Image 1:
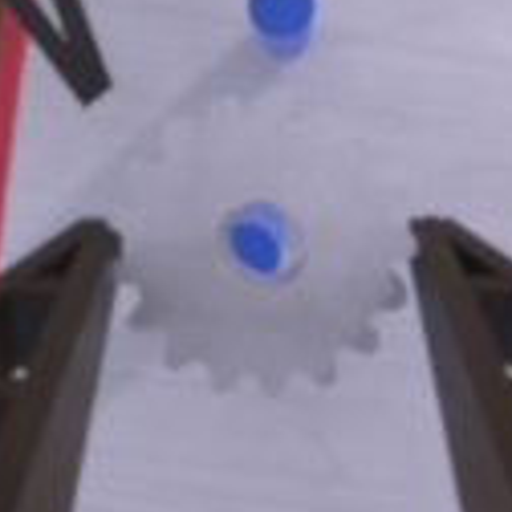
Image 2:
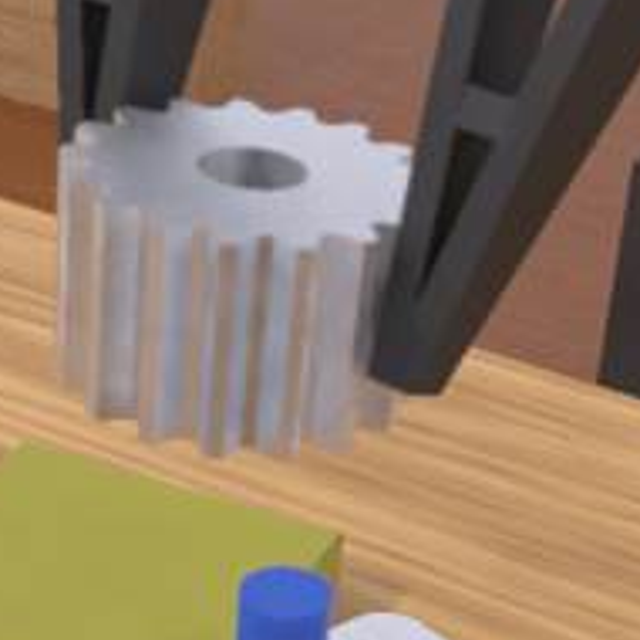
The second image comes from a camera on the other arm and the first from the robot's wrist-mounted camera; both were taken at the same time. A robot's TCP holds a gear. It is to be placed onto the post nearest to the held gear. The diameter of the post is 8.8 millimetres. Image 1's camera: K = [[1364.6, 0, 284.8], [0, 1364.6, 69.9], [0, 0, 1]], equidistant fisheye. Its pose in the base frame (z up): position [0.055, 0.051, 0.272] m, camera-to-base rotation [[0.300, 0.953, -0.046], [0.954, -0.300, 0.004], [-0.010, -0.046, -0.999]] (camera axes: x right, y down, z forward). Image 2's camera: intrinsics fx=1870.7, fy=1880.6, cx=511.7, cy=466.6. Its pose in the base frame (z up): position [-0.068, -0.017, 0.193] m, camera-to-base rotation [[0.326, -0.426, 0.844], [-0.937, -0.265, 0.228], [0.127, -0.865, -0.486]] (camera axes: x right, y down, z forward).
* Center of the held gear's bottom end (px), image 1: (269, 233)
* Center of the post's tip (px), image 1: (245, 256)
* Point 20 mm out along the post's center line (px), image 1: (239, 272)
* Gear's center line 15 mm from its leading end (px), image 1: (262, 244)
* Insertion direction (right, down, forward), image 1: [0.01, 0.05, 1.00]
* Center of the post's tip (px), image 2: (286, 592)
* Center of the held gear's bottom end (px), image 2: (236, 369)
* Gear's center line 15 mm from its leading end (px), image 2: (250, 209)
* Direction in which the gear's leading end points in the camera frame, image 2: [-0.15, 0.85, 0.50]
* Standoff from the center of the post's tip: 23.5 mm
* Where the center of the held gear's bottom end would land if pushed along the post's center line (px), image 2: (222, 595)
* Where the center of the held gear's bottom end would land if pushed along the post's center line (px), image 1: (273, 220)
